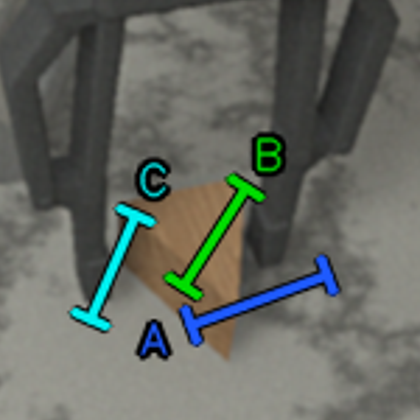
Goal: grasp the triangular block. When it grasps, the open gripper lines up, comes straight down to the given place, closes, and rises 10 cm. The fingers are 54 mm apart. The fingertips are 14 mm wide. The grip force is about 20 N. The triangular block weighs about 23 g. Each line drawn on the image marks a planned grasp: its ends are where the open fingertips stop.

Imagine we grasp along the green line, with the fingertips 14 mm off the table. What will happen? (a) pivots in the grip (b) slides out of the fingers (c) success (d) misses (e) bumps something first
e
